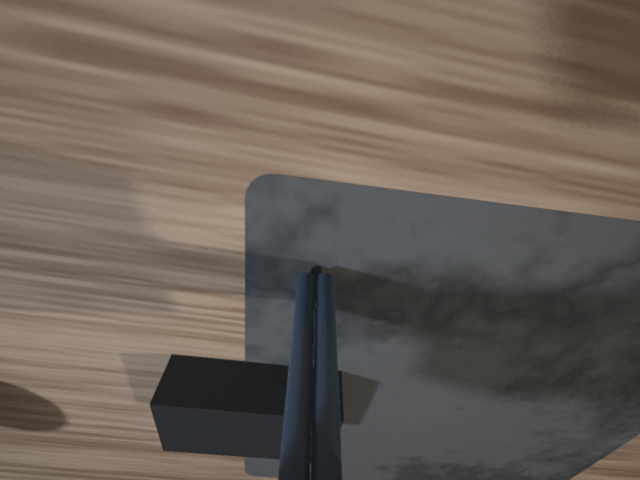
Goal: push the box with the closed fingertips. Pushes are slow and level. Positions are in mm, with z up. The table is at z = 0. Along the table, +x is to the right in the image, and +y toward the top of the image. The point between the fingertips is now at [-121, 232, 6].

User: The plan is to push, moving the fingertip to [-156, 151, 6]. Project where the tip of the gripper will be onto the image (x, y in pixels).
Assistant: [255, 395]

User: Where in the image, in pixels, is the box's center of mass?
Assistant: [252, 410]

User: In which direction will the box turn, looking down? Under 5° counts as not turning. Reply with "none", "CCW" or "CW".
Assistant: none

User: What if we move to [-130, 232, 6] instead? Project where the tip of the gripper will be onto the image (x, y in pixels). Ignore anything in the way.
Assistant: [294, 292]

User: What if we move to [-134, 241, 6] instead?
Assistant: [282, 277]

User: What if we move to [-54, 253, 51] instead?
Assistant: [562, 360]
